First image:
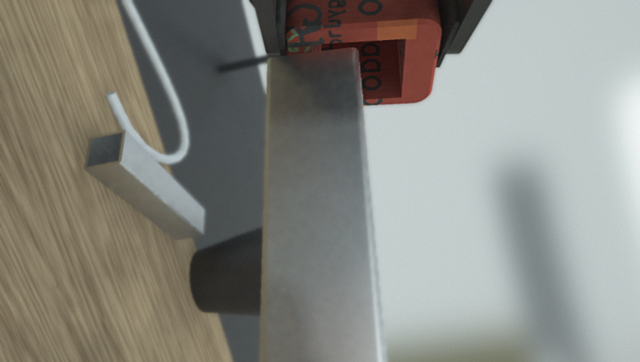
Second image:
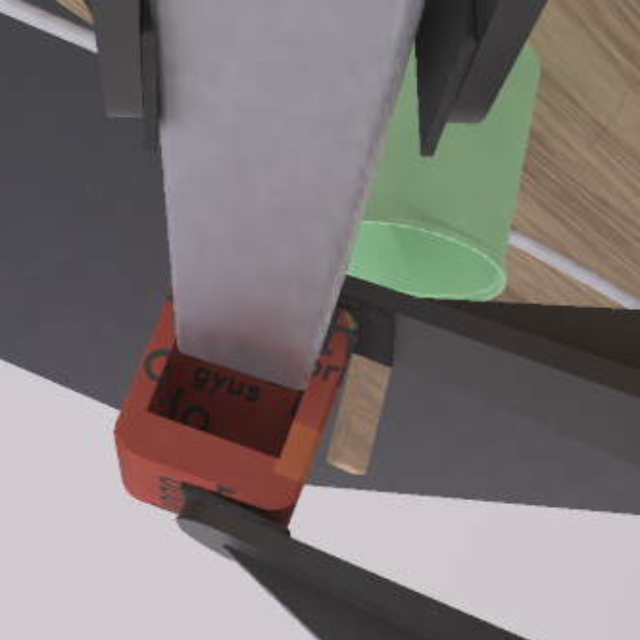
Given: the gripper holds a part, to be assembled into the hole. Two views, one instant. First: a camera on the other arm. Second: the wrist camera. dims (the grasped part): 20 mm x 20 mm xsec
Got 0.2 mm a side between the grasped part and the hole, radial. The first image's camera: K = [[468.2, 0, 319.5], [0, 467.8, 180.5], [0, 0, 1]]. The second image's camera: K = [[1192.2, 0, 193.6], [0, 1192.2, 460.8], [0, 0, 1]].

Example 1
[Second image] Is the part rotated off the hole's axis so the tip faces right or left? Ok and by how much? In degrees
1 degree right
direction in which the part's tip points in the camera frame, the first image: [-0.03, -0.89, 0.46]
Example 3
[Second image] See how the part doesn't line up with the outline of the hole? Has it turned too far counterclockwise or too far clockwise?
counterclockwise
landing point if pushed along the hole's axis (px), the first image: [317, 74]
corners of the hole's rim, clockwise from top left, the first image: [310, 44], [406, 38], [401, 97], [320, 101]
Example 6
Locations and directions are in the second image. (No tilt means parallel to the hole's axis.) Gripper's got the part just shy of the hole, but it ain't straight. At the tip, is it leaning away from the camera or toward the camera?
Away
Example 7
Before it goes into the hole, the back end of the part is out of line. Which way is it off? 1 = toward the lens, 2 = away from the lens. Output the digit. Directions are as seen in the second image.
1
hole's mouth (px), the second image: [236, 372]
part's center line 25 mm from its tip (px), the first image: [321, 177]
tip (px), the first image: [317, 82]
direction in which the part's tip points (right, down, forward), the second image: [0.01, 0.23, 0.97]
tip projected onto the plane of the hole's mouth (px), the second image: [260, 315]
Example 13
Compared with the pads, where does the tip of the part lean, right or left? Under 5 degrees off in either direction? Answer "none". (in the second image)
none
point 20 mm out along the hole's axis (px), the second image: [243, 319]
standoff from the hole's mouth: 2.2 mm
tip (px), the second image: [261, 309]
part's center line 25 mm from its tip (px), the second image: [270, 239]
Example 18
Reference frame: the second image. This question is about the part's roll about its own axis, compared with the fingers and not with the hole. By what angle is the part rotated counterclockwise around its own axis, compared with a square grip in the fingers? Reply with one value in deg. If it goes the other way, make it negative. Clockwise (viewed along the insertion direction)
-18
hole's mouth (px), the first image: [359, 73]
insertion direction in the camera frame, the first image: [0.02, -0.89, 0.46]
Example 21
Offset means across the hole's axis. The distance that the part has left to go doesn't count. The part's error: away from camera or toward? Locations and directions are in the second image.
Away from the camera.
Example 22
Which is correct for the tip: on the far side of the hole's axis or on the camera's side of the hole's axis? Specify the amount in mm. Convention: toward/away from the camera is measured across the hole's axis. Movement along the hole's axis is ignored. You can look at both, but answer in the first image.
0.4 mm to the far side
